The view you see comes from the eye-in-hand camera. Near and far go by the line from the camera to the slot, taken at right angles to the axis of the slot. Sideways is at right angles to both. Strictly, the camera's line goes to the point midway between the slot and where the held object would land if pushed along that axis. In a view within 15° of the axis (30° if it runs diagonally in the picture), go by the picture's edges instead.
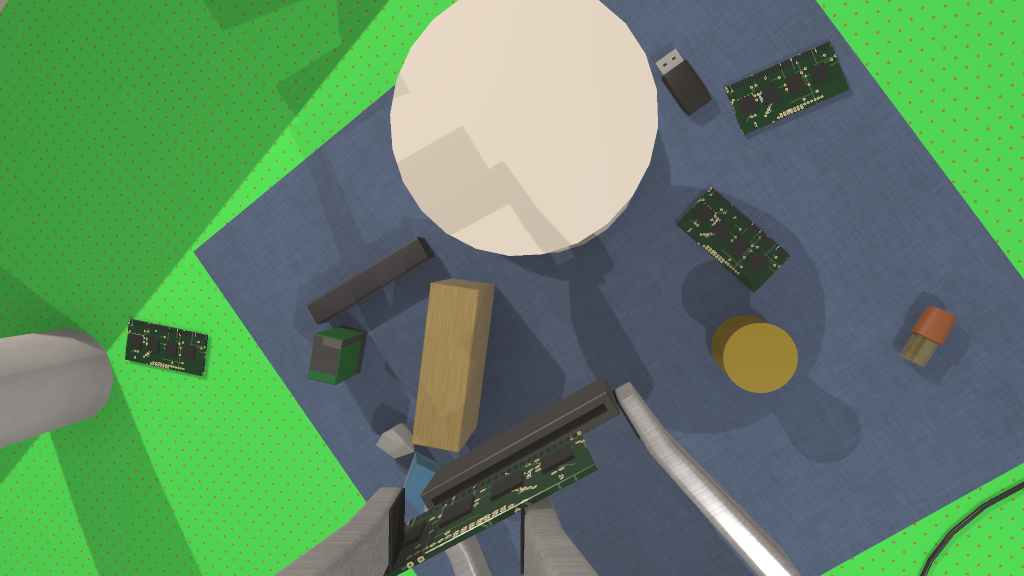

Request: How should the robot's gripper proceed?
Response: Swing the held circuit board's tail end 4.7 degrees left and 4.7 degrees to the far side, pivoting on its leading end. Roll it 3.0 degrees counterclockwise, as seen from its tail end. Shift the held circuit board 7 mm right and 4 mm to the near side. Then push it straight in.
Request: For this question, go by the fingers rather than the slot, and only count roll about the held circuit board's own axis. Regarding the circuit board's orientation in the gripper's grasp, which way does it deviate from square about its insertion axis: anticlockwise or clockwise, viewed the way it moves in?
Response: Anticlockwise
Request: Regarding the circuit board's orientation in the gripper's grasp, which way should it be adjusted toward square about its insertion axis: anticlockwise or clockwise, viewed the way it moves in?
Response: Clockwise
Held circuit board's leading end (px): [481, 485]
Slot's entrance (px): [517, 456]
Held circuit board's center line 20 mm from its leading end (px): [476, 514]
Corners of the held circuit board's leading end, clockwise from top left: [383, 533], [576, 432], [579, 437], [386, 538]
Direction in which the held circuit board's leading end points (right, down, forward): [0.00, 0.01, 1.00]
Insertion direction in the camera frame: [0.11, -0.04, 0.99]
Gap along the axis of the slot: 22 mm
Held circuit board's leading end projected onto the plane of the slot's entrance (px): [493, 458]
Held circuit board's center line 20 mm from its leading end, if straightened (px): [467, 517]
